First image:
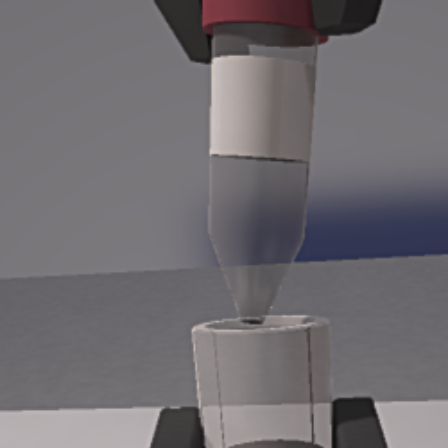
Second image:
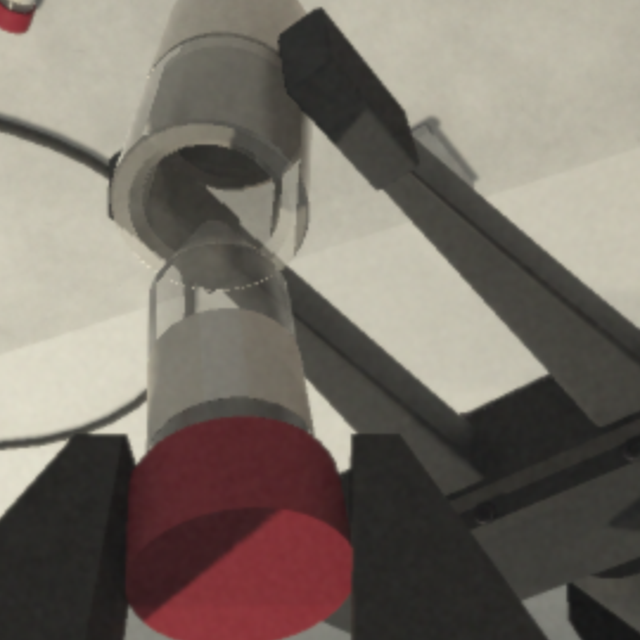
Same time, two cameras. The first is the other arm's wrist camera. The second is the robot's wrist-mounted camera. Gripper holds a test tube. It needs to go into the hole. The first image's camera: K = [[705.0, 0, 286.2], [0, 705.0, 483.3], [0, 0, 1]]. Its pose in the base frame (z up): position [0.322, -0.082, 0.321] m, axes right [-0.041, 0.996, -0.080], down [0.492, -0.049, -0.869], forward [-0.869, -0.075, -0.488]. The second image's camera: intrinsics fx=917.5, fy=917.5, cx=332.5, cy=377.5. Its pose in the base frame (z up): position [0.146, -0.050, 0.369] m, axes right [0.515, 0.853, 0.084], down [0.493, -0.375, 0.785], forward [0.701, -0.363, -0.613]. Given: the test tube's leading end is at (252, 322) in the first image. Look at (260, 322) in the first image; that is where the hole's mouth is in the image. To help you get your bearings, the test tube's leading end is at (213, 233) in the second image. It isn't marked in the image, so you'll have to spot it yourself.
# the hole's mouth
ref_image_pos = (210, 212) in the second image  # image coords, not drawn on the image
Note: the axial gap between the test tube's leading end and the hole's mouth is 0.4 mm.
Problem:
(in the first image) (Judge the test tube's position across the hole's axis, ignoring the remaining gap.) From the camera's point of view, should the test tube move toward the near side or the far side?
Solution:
Toward the far side.
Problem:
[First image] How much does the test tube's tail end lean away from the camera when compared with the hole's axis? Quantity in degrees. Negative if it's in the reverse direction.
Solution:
-5
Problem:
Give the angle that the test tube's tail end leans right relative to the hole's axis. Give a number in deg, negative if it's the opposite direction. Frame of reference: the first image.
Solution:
+7
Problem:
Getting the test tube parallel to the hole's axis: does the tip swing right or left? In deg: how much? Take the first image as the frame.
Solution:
7° right
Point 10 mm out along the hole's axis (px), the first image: (256, 260)
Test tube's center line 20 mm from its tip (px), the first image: (258, 191)
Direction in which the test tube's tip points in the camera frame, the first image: [-0.07, 0.92, 0.39]
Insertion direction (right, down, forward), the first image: [0.05, 0.95, 0.32]
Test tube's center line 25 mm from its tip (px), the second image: (225, 371)
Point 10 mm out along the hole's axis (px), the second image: (201, 262)
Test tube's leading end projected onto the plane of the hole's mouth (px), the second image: (214, 231)
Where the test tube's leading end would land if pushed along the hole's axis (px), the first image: (252, 324)
